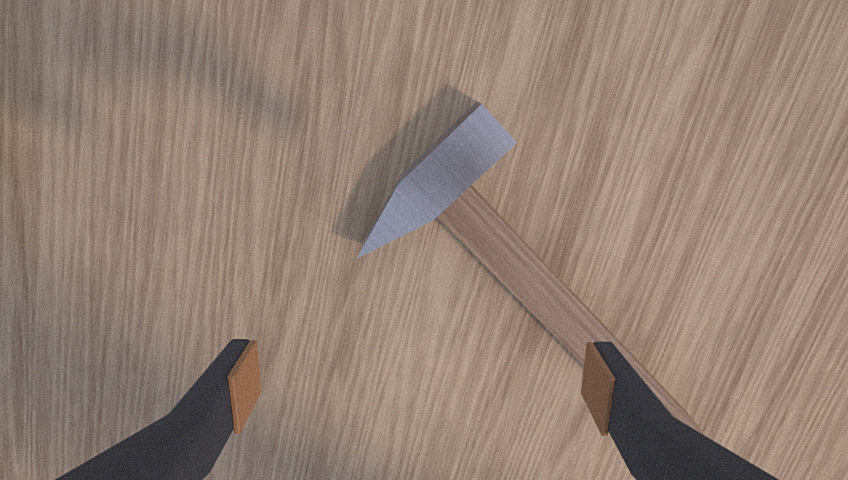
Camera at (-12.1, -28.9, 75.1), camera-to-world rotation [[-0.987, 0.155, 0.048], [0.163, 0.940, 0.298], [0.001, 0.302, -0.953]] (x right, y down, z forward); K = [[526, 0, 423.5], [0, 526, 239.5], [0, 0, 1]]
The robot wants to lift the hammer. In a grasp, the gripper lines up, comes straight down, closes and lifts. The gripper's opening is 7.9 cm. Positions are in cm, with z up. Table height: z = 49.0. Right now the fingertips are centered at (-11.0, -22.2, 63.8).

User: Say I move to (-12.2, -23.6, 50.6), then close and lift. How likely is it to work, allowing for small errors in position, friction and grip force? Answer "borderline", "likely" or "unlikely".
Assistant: borderline

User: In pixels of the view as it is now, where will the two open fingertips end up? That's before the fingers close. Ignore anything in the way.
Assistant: (360, 189) and (527, 190)

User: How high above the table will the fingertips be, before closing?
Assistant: 1.6 cm

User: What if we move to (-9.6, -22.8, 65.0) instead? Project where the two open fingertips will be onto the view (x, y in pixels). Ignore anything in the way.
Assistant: (173, 381) and (533, 383)
